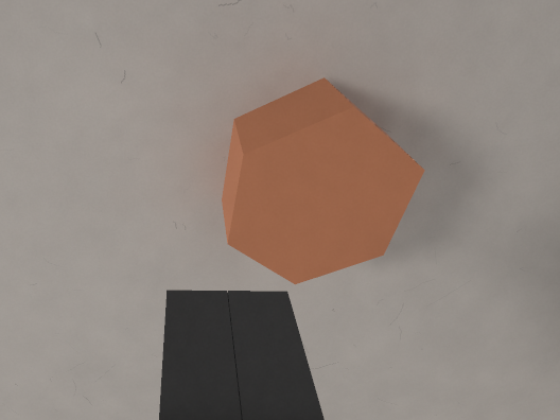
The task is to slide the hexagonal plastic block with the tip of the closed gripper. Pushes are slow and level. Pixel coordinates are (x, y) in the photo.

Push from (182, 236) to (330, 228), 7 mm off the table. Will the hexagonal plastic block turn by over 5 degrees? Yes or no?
Yes
